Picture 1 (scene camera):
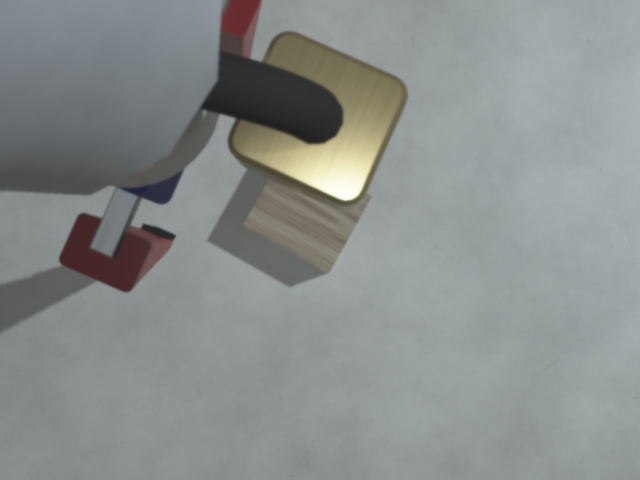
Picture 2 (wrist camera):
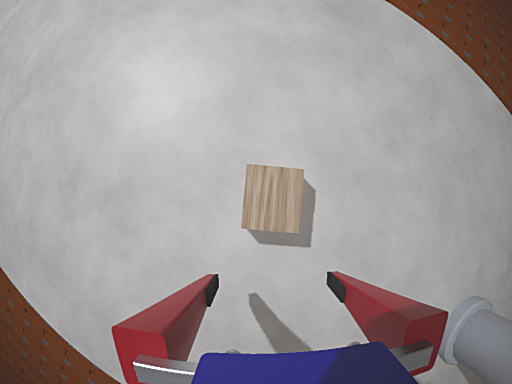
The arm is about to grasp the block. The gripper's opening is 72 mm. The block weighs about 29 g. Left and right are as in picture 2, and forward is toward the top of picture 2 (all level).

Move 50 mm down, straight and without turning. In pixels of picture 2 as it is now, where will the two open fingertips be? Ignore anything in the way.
(227, 261) and (311, 260)

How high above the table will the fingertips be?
-5 mm

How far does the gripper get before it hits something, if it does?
About 46 mm

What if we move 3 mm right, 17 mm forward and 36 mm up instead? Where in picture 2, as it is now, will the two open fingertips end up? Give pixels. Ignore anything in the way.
(212, 272) and (351, 268)

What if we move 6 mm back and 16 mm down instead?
(222, 281) and (320, 279)
